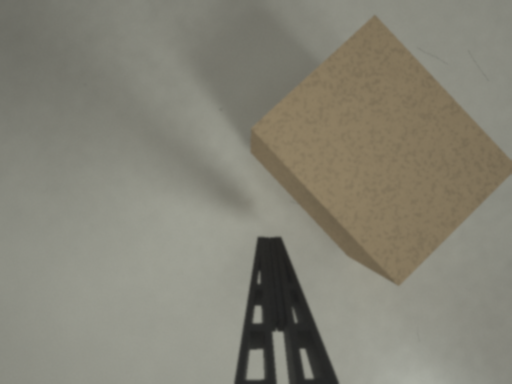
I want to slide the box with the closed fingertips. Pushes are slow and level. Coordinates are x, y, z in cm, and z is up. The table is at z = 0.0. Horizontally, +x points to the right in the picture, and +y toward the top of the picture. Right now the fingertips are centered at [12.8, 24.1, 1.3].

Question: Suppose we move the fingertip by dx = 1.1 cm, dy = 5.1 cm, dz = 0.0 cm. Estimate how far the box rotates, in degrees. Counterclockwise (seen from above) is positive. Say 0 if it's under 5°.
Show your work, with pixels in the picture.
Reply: The push goes from [269, 242] to [291, 138].
In the picture, it goes mostly up.
The center of mass is at [358, 158]. Projected to the push's height, it's at [351, 161].
The push's line passes left of the center of mass.
Pushing up, left of the center of mass, turns it clockwise.
Answer: -25
